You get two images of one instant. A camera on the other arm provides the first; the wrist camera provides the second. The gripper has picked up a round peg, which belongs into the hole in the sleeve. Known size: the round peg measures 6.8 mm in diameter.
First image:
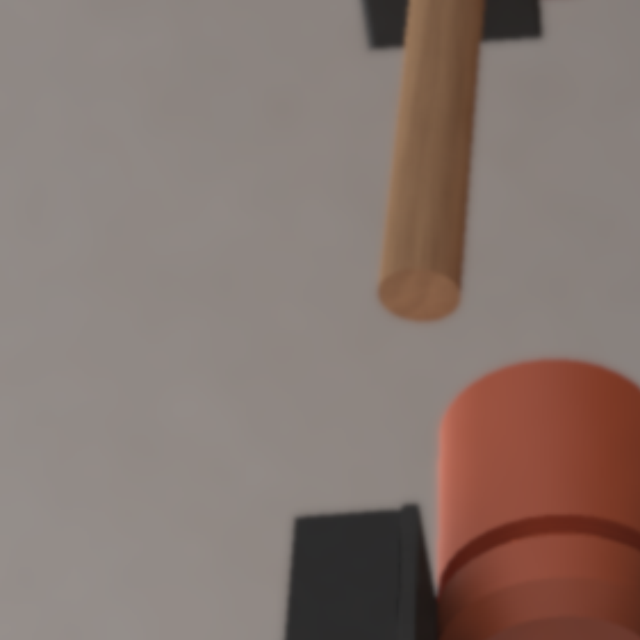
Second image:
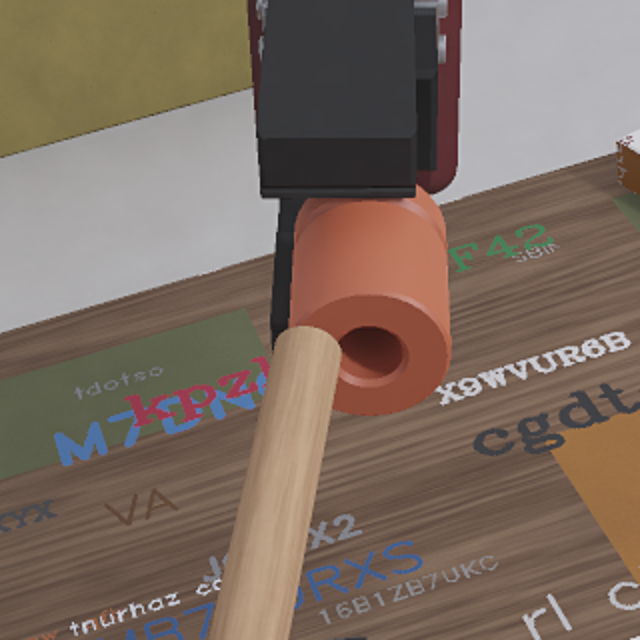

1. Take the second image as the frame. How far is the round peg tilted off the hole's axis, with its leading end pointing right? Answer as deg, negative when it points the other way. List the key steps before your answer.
Leading end at (308, 351)
30 mm back along its center line: (260, 583)
If it were straight, that would be at (298, 569)
The difference has a component of 38.1 px left
At about 11.24 px/mm, that's 38.1 / 11.24 = 3.4 mm
Its tail end leans asin(3.4 / 30) = 7° that way, so its leading end points right
Final answer: 7
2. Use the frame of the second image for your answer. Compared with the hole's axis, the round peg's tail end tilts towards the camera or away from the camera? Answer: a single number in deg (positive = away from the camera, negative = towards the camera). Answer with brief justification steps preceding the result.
If it were straight, the round peg would be seen about 40° from end-on
It's seen about 45° from end-on
Its tail end leans 45 - 40 = 5° away from the camera, so its leading end points towards the camera
Final answer: 5
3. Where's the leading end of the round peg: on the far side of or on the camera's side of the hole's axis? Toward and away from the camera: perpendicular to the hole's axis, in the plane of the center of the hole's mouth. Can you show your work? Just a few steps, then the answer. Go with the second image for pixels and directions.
The second image: leading end at (308, 351), hole at (369, 357)
The first image: leading end at (419, 295), hole at (551, 434)
Let g be the gap along the axis, d the offset away from the second image's camera, and s the offset to the right in the second image
s ≈ -6.4 mm
In the second image it looks -0.5 mm out along the axis: 0.64 g + 0.77 d + 0.02 s = -0.5
In the first image it looks -10.3 mm across the axis (right is positive): 1.0 d + 0.09 s = -10.3
Solving: g = 11.1 mm, d = -9.7 mm
Final answer: camera's side
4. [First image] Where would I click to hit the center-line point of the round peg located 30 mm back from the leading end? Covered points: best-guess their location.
(443, 46)
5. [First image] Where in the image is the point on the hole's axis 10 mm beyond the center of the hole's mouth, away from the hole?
(548, 347)
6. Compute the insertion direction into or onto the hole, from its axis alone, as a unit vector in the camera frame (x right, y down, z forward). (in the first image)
[0.10, 0.71, -0.70]
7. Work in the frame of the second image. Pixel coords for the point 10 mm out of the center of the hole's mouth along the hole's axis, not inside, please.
(368, 418)
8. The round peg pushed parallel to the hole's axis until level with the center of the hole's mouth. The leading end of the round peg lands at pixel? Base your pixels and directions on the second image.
(311, 283)
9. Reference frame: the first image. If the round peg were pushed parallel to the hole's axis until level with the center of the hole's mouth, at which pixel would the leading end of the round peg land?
(416, 391)
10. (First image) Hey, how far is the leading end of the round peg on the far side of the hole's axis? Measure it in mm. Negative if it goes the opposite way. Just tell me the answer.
-5.0
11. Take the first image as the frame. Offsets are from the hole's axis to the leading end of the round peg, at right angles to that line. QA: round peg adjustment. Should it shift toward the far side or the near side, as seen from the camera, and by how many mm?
Far side, 5.0 mm
